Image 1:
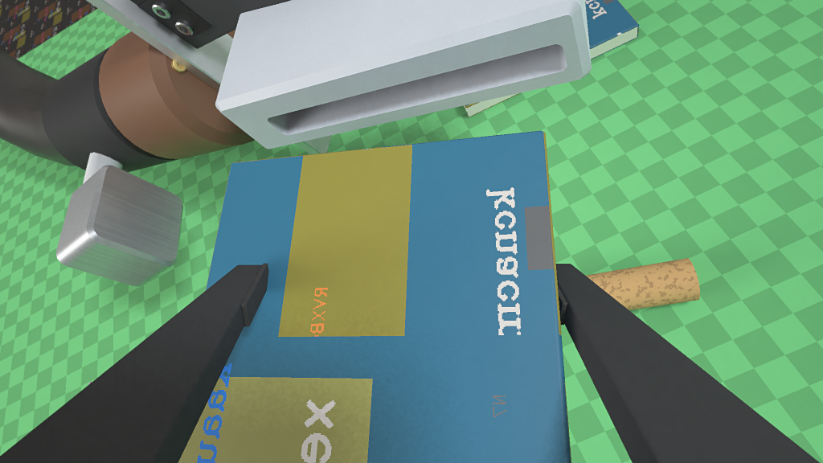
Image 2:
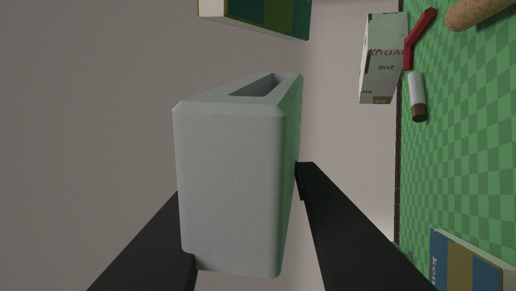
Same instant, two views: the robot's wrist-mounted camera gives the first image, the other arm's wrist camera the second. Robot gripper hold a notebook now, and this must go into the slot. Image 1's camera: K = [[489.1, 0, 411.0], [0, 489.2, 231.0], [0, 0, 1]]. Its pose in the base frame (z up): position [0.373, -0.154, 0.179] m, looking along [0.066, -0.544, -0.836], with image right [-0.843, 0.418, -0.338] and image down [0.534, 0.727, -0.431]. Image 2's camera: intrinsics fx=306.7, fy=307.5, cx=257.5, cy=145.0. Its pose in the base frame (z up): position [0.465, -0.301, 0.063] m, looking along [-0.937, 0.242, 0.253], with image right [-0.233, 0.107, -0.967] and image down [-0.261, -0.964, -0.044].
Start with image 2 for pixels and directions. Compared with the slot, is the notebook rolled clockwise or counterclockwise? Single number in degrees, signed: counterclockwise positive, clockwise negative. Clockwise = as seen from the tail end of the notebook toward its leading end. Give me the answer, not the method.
-10.9
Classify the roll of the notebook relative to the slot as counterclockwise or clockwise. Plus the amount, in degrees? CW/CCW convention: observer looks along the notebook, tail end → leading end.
clockwise, 10.9°
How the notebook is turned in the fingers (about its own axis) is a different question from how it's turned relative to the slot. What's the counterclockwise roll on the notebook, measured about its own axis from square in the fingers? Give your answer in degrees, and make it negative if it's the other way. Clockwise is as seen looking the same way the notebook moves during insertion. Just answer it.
14.6
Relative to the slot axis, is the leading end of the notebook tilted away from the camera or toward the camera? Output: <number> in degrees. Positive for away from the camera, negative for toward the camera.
-1.1
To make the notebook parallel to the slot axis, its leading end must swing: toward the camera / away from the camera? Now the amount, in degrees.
away, 1.1°
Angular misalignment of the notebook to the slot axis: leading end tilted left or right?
left
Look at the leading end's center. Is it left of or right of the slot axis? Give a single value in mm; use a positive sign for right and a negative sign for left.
0
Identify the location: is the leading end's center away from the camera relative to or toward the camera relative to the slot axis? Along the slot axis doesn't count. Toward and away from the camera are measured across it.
toward
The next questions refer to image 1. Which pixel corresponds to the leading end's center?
[379, 154]
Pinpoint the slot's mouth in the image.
[400, 96]
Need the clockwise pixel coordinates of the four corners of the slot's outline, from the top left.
[264, 118], [561, 42], [568, 70], [284, 136]
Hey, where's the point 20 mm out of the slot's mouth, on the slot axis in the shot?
[394, 162]
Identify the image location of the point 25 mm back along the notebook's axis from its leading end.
[373, 246]
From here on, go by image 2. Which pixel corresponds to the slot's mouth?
[269, 80]
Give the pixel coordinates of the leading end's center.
[272, 33]
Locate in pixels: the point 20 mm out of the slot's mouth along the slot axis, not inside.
[271, 21]
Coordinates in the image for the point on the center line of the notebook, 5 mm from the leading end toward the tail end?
[272, 16]
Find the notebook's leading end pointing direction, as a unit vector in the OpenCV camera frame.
[-0.04, 0.96, 0.28]
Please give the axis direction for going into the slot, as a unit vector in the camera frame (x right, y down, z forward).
[-0.01, 0.96, 0.29]
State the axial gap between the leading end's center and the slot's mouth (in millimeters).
16 mm
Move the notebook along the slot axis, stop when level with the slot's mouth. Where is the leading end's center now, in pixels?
[270, 82]
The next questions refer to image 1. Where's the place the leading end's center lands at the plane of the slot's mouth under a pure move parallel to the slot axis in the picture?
[385, 103]
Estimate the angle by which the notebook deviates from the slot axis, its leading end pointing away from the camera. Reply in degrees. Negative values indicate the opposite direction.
-0.7
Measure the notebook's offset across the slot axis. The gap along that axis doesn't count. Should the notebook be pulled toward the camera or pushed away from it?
pulled
